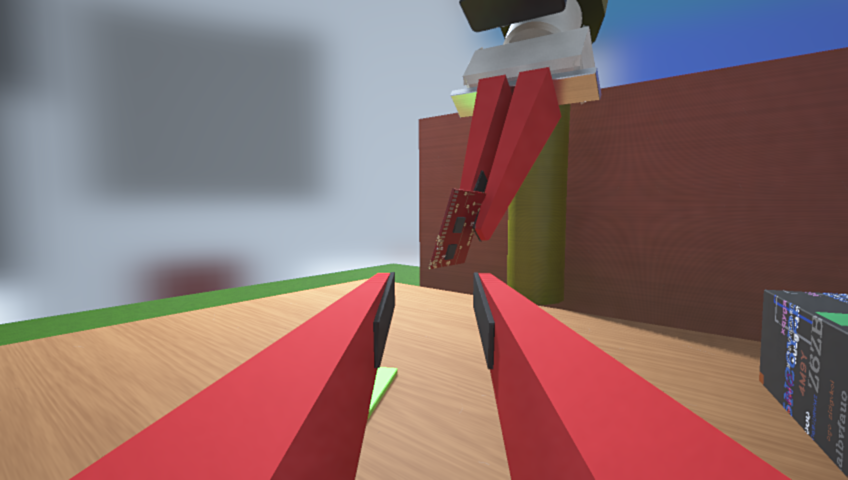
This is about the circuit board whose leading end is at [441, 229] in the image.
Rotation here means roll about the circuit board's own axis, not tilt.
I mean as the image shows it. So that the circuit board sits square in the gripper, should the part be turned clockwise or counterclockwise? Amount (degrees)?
18° counterclockwise
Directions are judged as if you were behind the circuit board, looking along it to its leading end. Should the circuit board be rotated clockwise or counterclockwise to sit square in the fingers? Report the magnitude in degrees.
18° clockwise
